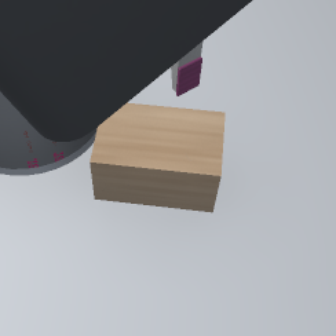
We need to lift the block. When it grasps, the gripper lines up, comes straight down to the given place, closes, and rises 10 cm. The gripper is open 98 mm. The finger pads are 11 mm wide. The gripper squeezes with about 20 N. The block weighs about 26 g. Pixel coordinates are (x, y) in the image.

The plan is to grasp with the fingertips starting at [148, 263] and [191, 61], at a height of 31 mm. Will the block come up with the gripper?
No.
